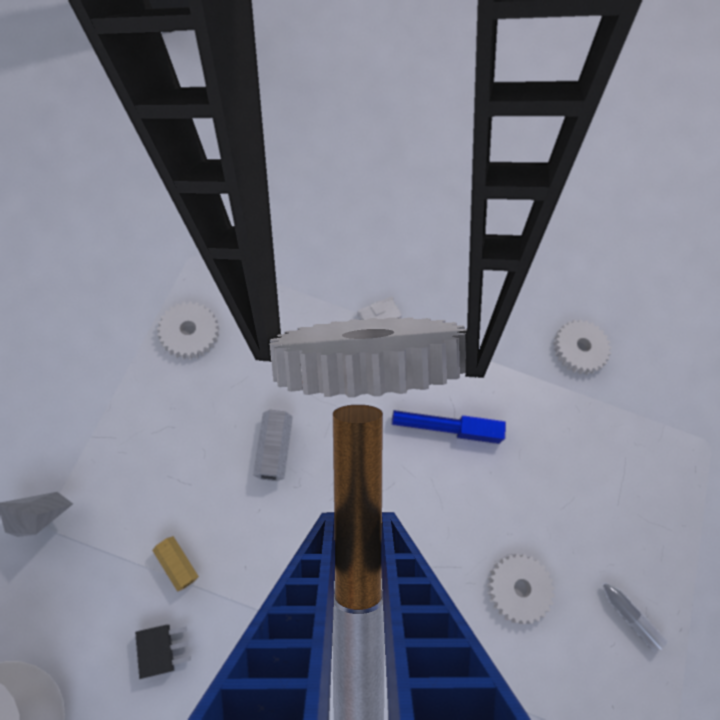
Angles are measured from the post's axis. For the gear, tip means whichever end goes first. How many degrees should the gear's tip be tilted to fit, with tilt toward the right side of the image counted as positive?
-4°
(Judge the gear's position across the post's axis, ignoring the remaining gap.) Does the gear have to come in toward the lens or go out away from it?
in
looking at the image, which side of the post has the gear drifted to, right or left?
right
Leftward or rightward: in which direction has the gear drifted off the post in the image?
Rightward
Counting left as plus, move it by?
2.6 mm
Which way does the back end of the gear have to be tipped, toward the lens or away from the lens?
Toward the lens
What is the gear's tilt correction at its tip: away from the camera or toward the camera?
The tip needs 4° away from the camera.
